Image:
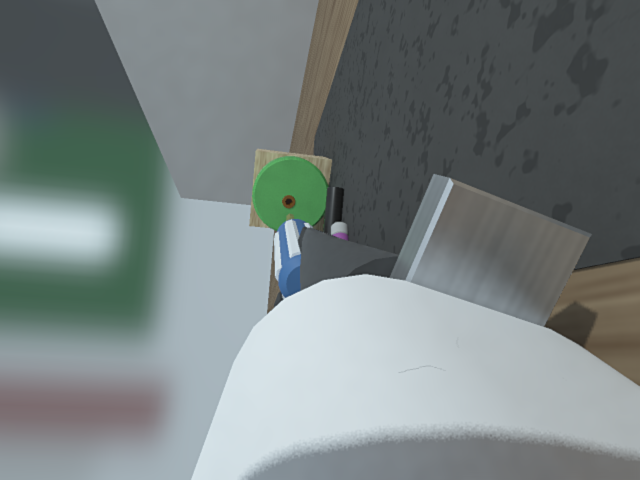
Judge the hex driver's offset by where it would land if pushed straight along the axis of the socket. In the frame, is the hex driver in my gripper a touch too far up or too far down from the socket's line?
down
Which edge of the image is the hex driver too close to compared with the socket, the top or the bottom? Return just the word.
bottom
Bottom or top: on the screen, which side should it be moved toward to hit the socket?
top
